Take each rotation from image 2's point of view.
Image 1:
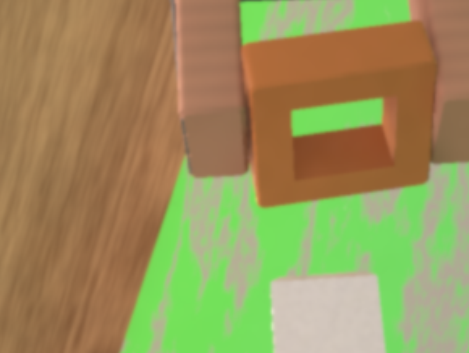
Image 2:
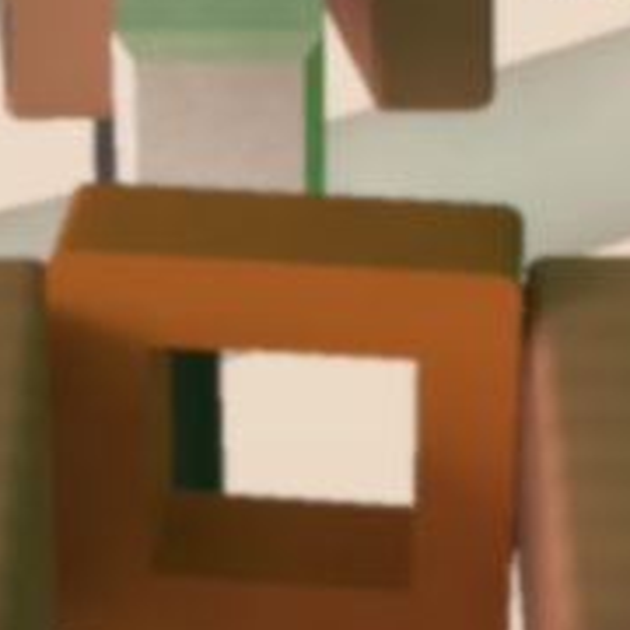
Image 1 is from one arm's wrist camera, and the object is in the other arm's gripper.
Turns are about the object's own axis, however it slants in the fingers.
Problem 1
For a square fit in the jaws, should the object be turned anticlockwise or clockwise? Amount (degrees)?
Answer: 0 degrees
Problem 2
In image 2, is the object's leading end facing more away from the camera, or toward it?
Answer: away
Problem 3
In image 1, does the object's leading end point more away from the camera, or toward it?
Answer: toward
